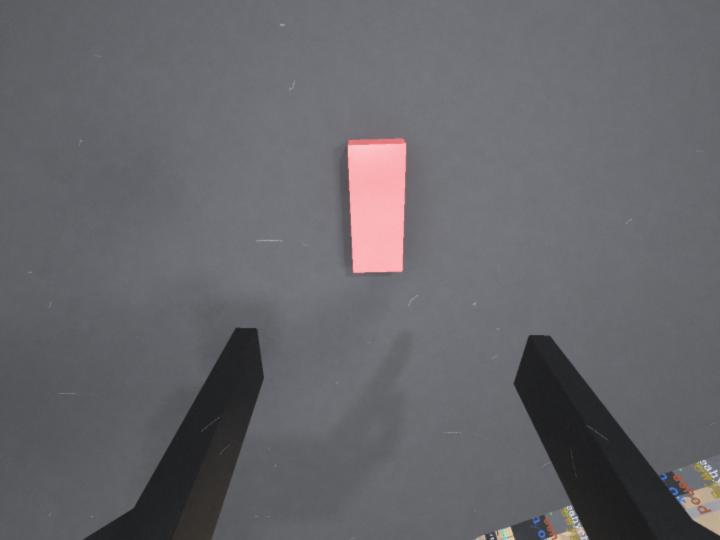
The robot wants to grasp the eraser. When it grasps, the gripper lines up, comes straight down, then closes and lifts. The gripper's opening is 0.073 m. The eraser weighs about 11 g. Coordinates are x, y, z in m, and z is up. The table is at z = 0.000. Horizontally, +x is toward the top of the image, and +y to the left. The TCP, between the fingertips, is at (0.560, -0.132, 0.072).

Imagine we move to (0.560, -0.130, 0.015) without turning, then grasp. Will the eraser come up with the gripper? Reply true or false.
false

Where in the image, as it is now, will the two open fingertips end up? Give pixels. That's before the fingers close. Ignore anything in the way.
(290, 261) and (464, 265)

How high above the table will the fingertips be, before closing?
0.015 m

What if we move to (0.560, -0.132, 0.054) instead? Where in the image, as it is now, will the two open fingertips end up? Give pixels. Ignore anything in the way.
(275, 315) and (498, 320)

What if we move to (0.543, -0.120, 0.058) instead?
(243, 365) and (459, 370)

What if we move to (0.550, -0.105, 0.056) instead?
(198, 343) and (416, 348)
